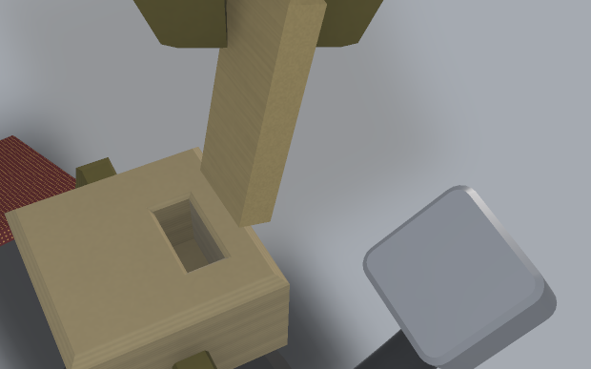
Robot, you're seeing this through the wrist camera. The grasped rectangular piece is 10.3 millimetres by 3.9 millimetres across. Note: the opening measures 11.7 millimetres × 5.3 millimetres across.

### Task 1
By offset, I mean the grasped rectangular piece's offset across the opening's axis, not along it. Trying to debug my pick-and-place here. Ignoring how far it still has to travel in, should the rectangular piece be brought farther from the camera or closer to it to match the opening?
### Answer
Farther

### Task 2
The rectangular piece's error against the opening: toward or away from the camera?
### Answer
Toward

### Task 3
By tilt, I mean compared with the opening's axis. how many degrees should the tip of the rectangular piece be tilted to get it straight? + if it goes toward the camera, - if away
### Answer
-7°

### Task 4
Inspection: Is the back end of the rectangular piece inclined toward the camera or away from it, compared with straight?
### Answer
The back end is inclined 7° away from the camera.

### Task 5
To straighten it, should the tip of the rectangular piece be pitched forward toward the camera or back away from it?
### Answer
The tip should be pitched back away from the camera.

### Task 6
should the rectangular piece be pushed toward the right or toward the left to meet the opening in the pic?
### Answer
toward the left

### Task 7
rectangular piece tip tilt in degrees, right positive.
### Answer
-12

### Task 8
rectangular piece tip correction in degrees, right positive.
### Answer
12
